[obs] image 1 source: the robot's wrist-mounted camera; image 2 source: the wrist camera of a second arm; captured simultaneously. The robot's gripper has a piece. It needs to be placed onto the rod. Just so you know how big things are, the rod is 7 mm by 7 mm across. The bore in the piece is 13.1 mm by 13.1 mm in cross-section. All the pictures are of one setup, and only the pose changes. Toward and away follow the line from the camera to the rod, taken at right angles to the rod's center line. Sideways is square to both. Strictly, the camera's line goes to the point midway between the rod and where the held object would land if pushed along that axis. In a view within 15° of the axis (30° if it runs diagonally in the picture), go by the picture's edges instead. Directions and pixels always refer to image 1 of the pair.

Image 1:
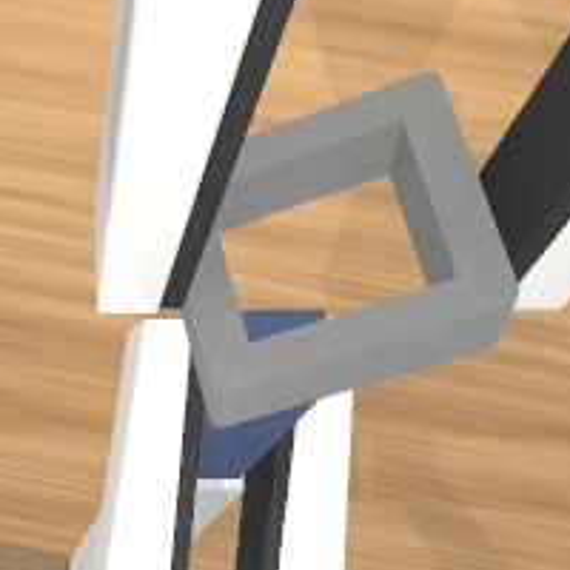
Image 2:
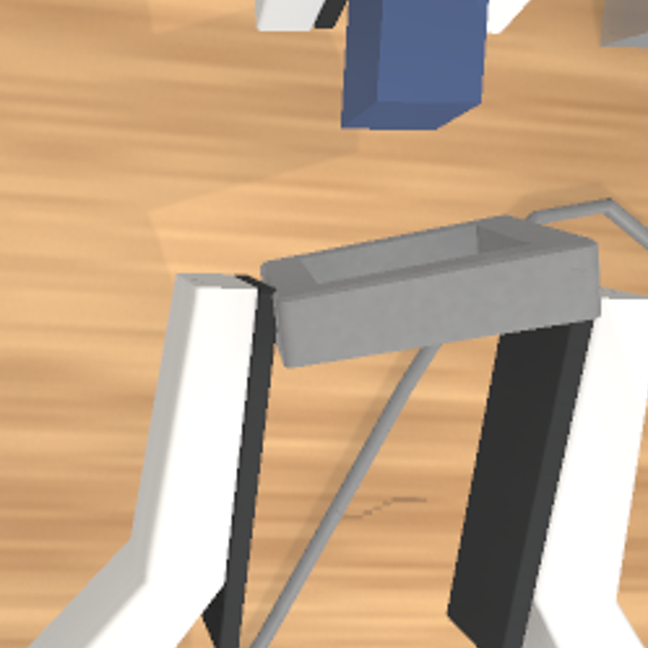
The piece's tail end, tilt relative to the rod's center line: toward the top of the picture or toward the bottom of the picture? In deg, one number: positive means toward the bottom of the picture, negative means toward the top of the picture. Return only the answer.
-12.0
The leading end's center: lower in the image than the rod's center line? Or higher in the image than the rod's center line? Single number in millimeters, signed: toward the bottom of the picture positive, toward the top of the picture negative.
-1.2
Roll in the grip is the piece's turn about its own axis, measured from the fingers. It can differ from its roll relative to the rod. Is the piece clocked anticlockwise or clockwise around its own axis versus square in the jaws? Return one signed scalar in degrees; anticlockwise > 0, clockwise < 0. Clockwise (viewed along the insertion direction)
10.7
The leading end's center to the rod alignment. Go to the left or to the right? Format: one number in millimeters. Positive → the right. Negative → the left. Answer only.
0.7
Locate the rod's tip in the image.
(282, 351)

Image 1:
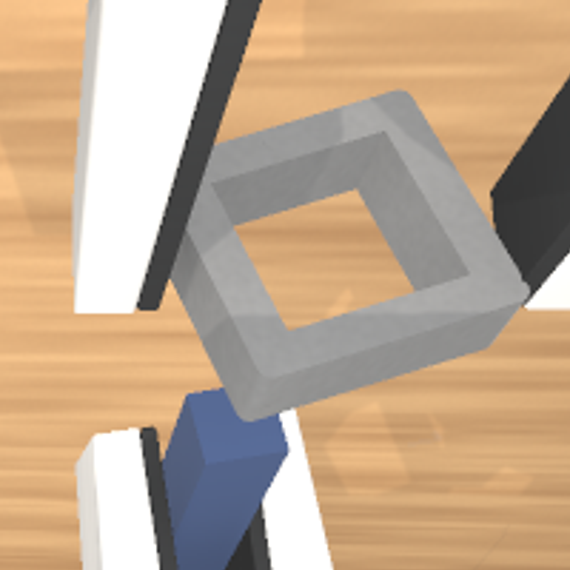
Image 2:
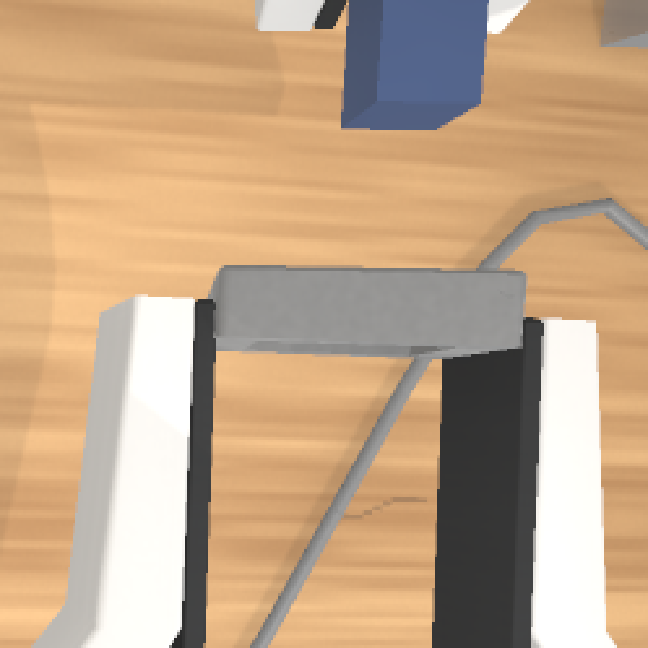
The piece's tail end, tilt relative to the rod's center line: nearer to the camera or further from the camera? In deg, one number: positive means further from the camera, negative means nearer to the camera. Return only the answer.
-0.1
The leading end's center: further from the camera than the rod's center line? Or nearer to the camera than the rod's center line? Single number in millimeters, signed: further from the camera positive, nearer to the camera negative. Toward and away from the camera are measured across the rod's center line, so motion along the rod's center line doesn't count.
3.9
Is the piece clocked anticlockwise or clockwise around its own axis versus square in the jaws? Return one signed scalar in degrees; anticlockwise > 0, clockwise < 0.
19.6
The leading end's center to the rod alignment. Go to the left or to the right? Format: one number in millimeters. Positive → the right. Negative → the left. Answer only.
-0.7
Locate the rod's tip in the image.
(237, 421)

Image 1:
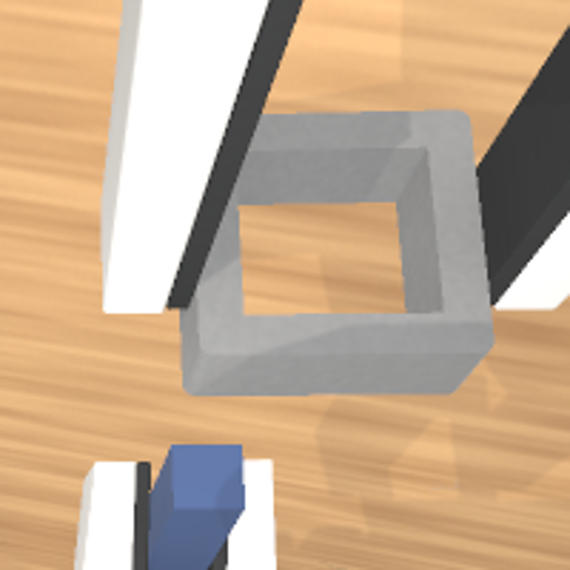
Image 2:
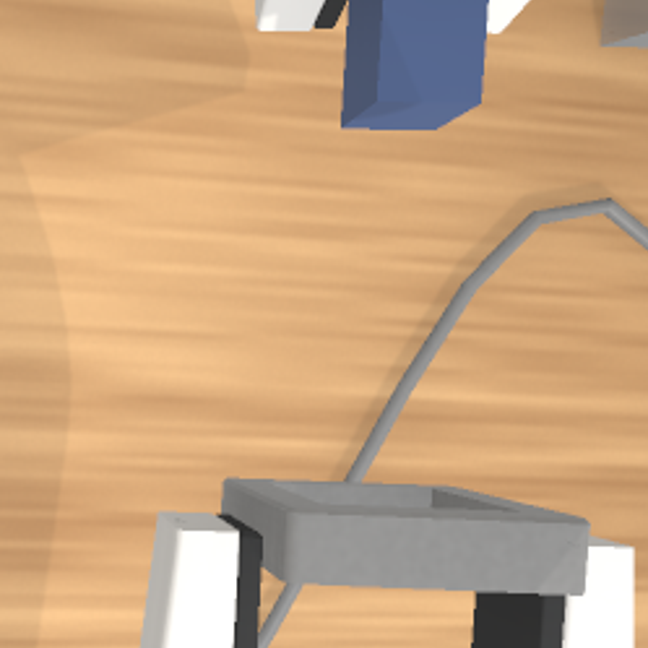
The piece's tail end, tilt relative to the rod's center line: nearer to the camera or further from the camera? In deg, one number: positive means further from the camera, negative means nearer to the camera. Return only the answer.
0.0
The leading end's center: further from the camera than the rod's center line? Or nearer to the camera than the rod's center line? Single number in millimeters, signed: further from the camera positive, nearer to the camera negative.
0.0
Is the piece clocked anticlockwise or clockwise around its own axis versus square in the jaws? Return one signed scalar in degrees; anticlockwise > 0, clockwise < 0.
0.0
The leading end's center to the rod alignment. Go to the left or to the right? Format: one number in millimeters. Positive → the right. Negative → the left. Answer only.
0.0
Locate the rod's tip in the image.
(208, 476)
